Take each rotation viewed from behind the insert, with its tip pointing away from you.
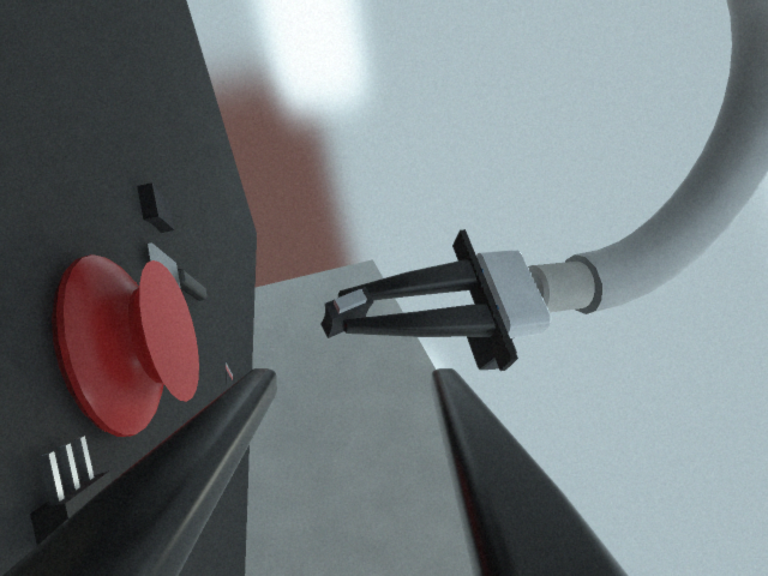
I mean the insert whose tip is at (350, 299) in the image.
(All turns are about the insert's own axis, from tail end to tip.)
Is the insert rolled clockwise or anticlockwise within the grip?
clockwise

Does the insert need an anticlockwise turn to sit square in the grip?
yes
